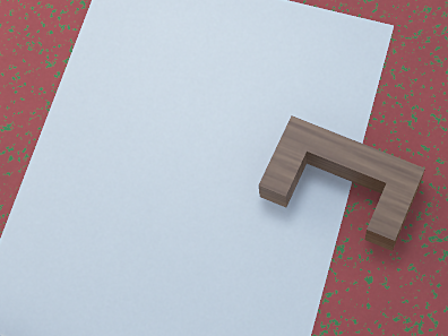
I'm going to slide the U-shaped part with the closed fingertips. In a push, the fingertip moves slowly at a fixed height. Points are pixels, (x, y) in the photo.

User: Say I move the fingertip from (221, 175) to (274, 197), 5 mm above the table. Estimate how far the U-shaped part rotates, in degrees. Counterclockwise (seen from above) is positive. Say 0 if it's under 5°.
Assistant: 14
